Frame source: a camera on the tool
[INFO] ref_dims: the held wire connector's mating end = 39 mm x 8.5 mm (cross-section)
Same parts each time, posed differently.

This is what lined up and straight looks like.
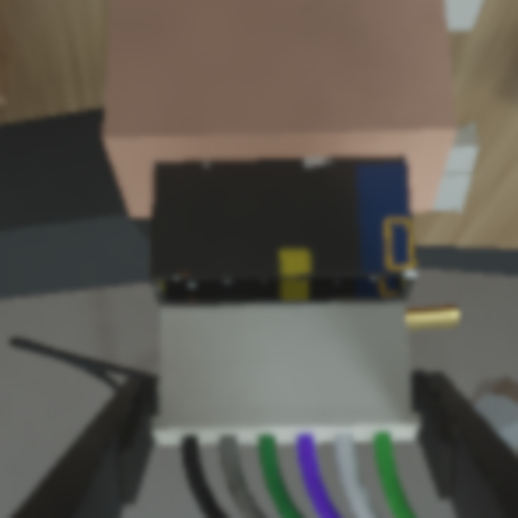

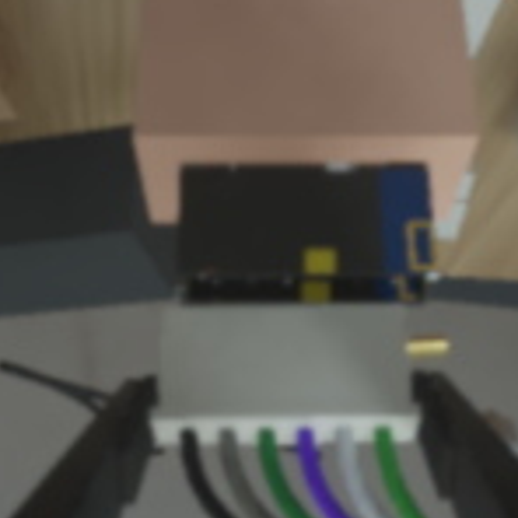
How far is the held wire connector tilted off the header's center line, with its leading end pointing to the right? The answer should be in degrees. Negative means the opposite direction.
0.1

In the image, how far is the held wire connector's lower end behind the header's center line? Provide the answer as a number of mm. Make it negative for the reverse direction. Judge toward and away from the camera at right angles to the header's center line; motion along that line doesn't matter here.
0.4

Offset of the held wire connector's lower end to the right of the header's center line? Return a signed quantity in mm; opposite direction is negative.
-3.8

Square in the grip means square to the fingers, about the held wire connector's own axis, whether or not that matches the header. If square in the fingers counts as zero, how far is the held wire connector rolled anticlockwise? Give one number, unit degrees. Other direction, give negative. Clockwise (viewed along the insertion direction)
0.0
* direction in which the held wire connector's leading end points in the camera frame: [0.00, -0.89, 0.45]
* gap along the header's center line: 4.9 mm

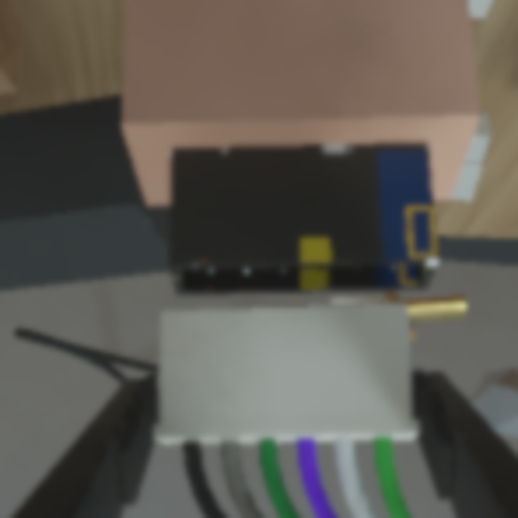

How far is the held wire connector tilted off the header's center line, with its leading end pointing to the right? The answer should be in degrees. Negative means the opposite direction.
0.3

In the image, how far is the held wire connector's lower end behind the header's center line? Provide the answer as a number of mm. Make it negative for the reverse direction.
-0.2

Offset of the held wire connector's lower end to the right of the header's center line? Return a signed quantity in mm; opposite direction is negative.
-3.1

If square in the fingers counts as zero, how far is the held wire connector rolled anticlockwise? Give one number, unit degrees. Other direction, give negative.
3.0
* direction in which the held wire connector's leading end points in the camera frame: [-0.01, -0.99, 0.15]
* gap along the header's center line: 6.0 mm

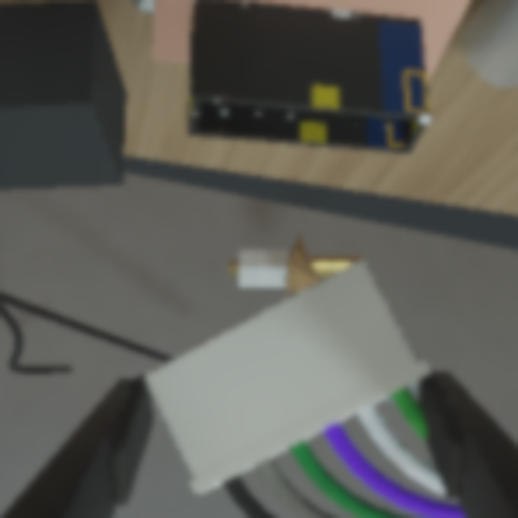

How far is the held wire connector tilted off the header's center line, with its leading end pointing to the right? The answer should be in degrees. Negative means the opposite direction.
-26.3

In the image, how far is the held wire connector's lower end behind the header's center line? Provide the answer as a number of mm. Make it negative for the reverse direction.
-6.0

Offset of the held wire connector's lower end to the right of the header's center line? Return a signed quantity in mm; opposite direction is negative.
-9.6

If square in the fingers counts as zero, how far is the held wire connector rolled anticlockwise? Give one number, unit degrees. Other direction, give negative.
6.3
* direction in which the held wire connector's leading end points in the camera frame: [-0.46, -0.88, 0.09]
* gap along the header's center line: 40.0 mm

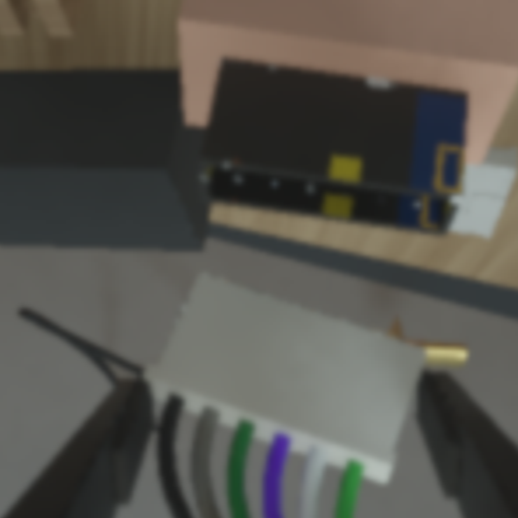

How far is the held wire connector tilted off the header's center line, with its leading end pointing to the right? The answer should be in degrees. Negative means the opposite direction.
13.8

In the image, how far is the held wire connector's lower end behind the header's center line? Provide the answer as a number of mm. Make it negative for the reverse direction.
6.7

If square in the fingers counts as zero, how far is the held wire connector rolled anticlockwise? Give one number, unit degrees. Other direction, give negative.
-0.5
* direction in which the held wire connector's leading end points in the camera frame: [0.37, -0.86, 0.35]
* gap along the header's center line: 19.2 mm
